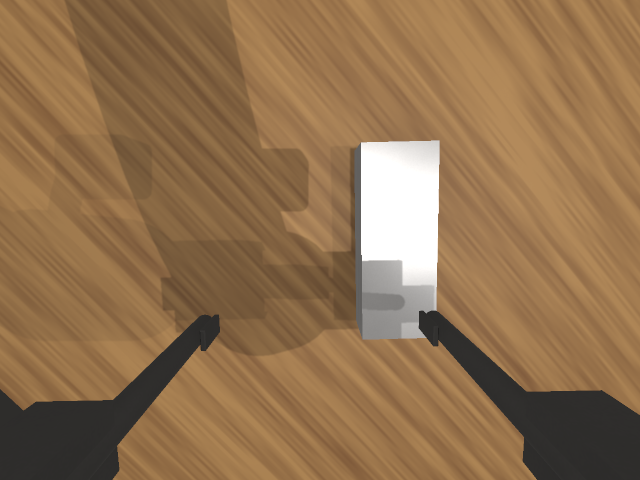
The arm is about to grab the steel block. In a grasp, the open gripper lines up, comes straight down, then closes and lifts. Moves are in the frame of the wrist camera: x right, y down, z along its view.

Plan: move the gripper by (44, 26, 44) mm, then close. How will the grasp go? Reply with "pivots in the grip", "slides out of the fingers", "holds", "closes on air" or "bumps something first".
closes on air

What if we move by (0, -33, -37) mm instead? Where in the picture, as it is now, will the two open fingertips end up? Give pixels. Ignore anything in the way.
(188, 261) and (449, 257)

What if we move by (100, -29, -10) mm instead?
(428, 266) and (639, 262)

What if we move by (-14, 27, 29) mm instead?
(211, 356) and (378, 352)

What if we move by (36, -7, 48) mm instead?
(299, 293) and (451, 290)

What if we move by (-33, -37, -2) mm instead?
(152, 247) and (353, 244)
